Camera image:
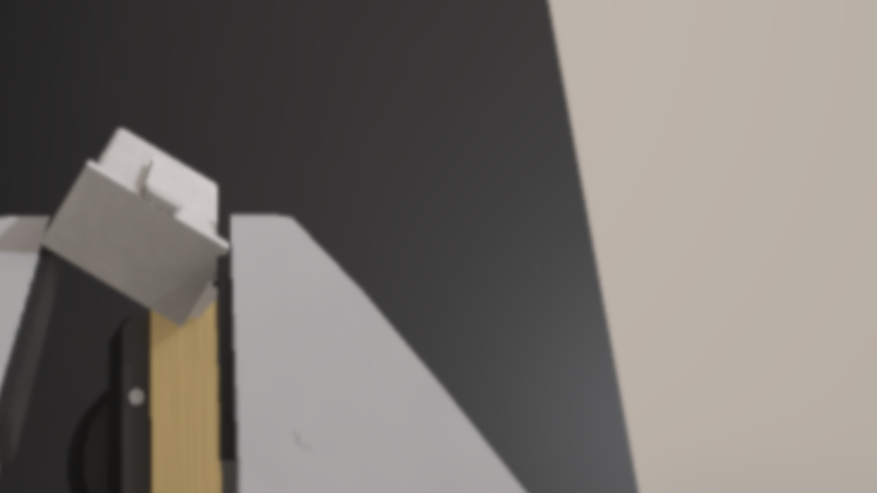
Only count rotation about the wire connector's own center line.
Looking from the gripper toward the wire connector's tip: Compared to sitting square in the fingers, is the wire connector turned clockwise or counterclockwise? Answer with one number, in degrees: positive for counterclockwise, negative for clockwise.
-31

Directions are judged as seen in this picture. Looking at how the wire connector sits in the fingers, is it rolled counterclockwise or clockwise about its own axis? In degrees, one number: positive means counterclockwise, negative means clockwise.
-31
